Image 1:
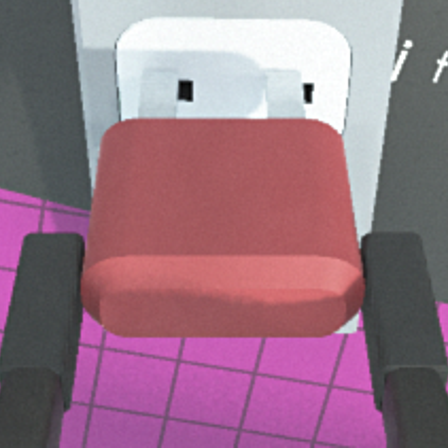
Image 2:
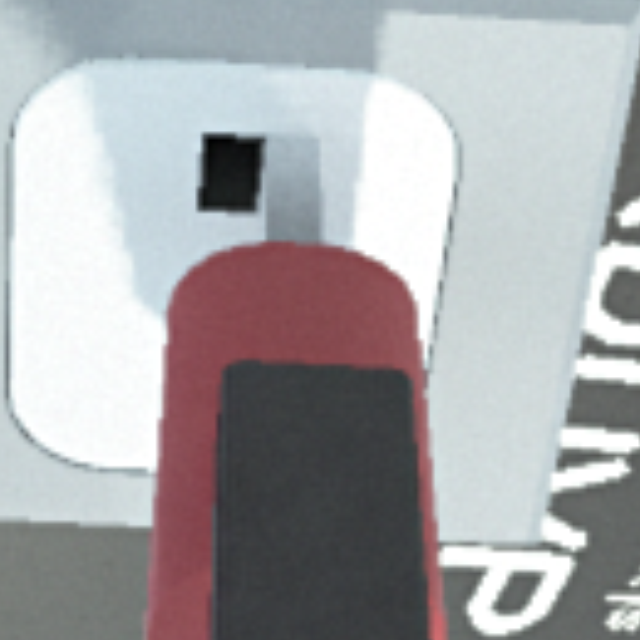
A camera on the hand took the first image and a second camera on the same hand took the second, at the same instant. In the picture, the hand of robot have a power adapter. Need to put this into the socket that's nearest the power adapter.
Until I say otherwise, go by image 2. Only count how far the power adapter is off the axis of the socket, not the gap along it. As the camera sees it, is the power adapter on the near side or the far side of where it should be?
the near side
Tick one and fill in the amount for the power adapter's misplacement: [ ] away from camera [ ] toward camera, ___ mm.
Toward camera, 1.7 mm
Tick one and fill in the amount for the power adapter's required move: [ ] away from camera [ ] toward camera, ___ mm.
Away from camera, 1.7 mm
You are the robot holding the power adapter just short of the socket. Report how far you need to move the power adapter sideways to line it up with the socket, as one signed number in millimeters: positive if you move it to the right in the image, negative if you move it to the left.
-4.1 mm
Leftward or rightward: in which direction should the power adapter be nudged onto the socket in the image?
Leftward
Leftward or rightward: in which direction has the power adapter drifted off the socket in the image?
Rightward
